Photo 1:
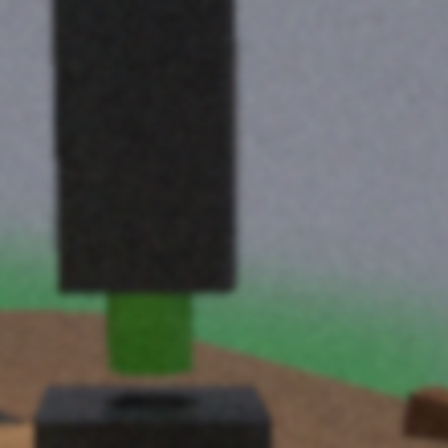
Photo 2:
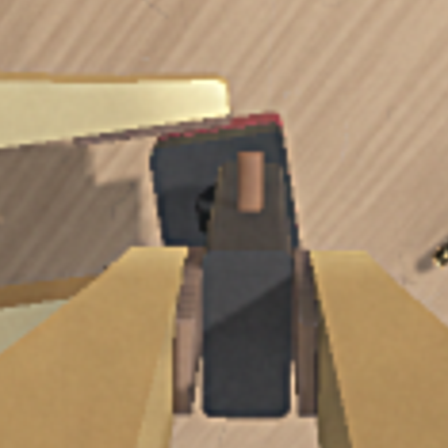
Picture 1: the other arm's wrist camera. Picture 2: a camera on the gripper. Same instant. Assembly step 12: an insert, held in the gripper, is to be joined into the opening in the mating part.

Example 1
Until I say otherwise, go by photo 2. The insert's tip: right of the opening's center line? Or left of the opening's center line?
Right
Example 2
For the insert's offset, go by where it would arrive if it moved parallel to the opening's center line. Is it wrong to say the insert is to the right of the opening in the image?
No
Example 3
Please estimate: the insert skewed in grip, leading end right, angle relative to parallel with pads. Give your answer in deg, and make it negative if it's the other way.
0.2
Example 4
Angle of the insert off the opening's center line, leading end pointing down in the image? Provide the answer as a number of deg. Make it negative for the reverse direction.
0.8
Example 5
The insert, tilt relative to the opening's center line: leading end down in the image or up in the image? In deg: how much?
0.8° down
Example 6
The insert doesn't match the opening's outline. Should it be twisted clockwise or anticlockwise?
anticlockwise
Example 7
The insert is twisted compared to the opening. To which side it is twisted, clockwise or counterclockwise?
Clockwise
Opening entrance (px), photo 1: (151, 401)
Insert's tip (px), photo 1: (150, 371)
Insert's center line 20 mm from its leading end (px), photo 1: (147, 186)
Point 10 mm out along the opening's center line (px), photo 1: (151, 307)
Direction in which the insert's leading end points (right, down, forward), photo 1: [0.01, 0.99, 0.11]
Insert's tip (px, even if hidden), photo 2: (250, 210)
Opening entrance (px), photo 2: (226, 210)
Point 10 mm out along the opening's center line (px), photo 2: (224, 225)
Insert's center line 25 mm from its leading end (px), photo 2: (249, 247)
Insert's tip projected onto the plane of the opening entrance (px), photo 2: (250, 206)
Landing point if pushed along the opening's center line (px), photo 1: (150, 395)
